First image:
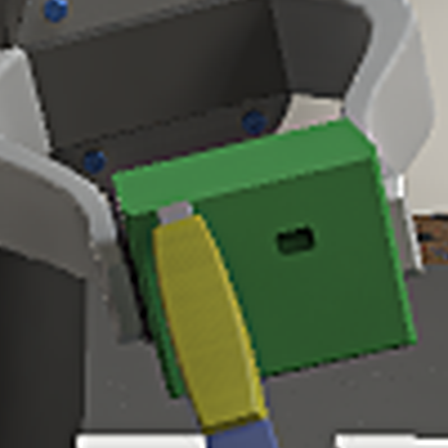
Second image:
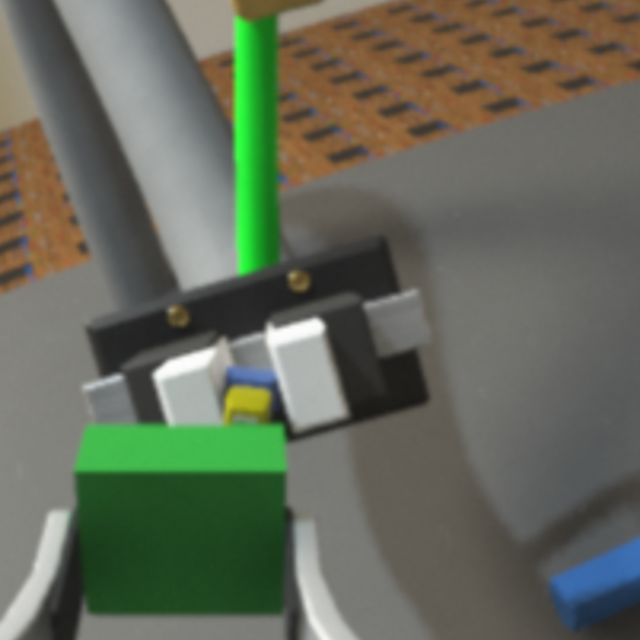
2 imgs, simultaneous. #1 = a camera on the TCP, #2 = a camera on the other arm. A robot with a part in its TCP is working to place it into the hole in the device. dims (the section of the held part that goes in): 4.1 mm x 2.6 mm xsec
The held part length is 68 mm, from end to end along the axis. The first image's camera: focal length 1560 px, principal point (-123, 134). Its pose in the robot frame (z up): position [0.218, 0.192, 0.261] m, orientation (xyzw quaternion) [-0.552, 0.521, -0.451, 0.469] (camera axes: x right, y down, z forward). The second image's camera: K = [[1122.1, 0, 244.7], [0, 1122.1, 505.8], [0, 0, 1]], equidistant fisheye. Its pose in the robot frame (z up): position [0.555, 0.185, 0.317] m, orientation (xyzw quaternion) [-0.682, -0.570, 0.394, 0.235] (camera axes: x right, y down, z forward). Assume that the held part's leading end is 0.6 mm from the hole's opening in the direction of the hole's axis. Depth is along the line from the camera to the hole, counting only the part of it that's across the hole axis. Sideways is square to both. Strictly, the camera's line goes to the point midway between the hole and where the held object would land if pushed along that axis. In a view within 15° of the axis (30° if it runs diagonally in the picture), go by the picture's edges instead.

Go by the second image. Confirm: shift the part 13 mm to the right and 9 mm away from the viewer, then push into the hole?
Not yet. That move goes the wrong way. Tilt the part's tail end 3° to the left and 19° toward the viewer, pivoting on its leading end. Turn it 6° clockwise, as seen from its tail end. Shift the part 13 mm to the left and 9 mm away from the viewer. Then slide it straight in.

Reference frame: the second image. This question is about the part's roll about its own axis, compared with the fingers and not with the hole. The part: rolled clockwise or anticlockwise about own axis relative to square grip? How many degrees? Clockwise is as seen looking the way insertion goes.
Unclear from this view: somewhere between 8° anticlockwise and 41° anticlockwise. A closer look or another angle would help.
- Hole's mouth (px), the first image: (295, 241)
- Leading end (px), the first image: (174, 212)
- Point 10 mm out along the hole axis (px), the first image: (312, 269)
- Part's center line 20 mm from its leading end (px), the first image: (203, 318)
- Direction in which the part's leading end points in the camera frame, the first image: [0.00, -0.54, 0.84]
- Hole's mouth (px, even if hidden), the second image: (162, 471)
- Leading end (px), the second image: (245, 428)
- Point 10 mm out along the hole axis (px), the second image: (166, 442)
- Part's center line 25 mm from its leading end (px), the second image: (248, 408)
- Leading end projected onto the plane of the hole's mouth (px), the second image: (245, 430)
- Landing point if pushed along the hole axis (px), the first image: (173, 210)

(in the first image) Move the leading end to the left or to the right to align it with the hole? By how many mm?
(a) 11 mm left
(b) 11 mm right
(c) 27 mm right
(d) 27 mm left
b

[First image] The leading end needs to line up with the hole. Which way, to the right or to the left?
Right

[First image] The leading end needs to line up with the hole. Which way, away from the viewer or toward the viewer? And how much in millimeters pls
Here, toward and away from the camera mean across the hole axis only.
Away, 10 mm
